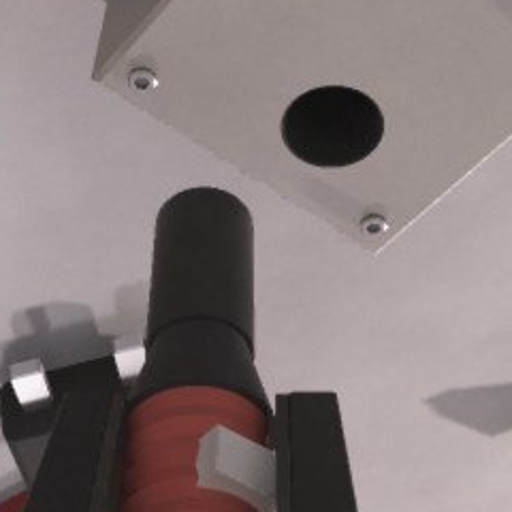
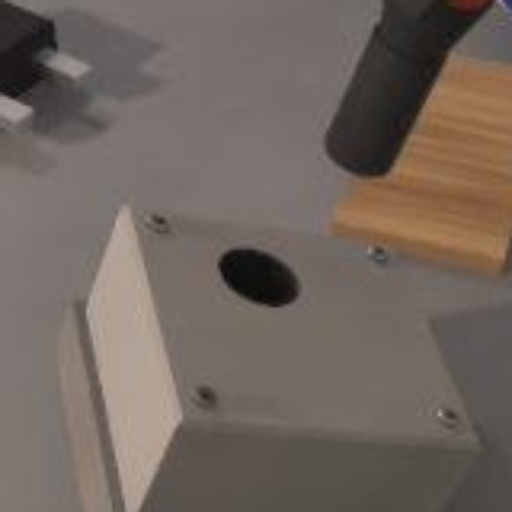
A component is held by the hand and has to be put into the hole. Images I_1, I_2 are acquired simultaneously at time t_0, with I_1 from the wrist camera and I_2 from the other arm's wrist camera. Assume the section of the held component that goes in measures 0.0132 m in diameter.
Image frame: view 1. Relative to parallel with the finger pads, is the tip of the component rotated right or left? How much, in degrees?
Left, 1°

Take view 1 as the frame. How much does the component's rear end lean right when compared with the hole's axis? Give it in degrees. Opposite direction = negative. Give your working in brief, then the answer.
Tip at [204, 222]
30 mm back along its center line: [198, 398]
If it were straight, that would be at [193, 398]
The difference has a component of 5.2 px right
At about 8.68 px/mm, that's 5.2 / 8.68 = 0.6 mm
Its rear end leans asin(0.6 / 30) = 1° that way, so its tip points left
Final answer: 1

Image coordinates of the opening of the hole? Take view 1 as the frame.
[332, 127]

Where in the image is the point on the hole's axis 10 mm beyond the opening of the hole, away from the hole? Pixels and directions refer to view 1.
[335, 170]

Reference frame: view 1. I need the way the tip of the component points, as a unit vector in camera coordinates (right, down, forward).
[-0.02, -0.55, 0.84]

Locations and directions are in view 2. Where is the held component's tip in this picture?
[357, 155]

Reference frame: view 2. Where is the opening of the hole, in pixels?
[259, 276]

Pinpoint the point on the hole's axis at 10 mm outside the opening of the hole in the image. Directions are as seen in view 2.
[279, 233]

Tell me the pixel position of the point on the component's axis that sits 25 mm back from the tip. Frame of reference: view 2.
[415, 34]

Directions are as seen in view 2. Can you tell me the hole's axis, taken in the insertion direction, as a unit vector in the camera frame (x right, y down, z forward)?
[-0.34, 0.68, 0.66]

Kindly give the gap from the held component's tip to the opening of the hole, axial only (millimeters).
20.8 mm

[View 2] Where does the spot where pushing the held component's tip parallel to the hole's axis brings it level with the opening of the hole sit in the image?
[313, 244]

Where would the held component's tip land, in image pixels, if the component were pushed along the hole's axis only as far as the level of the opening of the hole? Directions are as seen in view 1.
[210, 128]
